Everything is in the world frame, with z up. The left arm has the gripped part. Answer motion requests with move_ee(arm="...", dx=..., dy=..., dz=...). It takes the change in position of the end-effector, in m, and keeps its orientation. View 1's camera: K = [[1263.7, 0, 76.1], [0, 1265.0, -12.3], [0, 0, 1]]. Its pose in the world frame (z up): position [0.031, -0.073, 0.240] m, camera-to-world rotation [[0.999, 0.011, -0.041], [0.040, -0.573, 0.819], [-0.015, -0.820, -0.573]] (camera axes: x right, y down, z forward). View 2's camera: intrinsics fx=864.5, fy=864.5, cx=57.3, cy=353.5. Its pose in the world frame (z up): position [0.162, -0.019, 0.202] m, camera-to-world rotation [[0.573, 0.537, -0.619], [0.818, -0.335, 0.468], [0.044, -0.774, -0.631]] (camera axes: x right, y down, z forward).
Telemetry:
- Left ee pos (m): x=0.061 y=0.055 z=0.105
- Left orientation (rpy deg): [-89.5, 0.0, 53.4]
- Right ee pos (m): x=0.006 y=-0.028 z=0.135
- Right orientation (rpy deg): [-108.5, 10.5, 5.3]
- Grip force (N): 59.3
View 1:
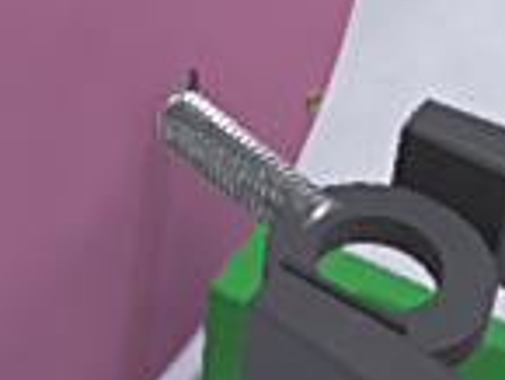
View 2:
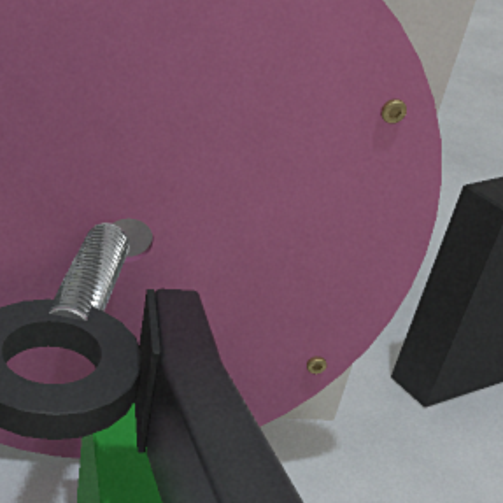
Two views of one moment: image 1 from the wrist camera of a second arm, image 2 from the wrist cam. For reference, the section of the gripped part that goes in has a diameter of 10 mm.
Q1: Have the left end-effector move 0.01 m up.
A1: move_ee(arm="left", dx=0.000, dy=0.000, dz=0.010)

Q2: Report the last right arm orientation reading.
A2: [-108.5, 10.5, 5.3]
